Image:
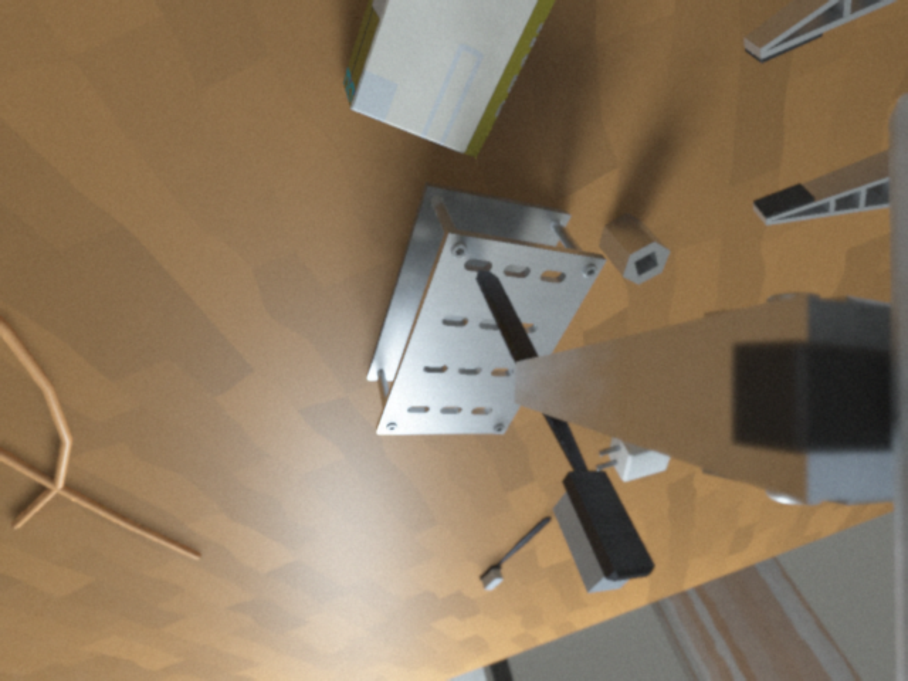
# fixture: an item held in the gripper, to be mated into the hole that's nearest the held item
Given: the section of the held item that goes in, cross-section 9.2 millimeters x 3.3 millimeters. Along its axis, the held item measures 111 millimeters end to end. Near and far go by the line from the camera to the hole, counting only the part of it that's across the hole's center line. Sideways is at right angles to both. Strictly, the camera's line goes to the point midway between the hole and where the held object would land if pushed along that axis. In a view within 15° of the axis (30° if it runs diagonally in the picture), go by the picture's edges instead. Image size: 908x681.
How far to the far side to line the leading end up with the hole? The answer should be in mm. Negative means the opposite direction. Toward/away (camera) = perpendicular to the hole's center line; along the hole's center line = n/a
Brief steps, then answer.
Leading end at (484, 272), hole at (478, 266)
Gap along the axis ≈ 5.0 mm
Pushed straight in, it lands at (480, 264)
Its miss has a component of 0.1 px to the near side
Scale that way ≈ 2.12 px/mm
Offset = 0.1 / 2.12 = 0.0 mm
So: 0.0

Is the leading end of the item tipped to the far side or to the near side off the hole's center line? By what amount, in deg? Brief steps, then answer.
Leading end at (484, 272)
50 mm back along its center line: (532, 371)
If it were straight, that would be at (532, 371)
The difference has a component of 0.0 px to the near side
At about 2.1 px/mm, that's 0.0 / 2.1 = 0.0 mm
Its rear end leans asin(0.0 / 50) = 0° that way
So: 0°

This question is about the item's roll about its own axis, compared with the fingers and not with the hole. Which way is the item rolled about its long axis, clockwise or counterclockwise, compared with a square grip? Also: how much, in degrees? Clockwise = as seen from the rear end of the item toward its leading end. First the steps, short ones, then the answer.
Across its leading end, its midline runs from (477, 271) to (491, 273)
Square in the fingers, that would run from (477, 271) to (491, 273)
So it's rolled about 0°
So: 0°

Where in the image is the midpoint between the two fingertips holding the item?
(540, 384)

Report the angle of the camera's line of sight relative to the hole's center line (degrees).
39

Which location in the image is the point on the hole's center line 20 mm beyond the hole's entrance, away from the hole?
(494, 299)
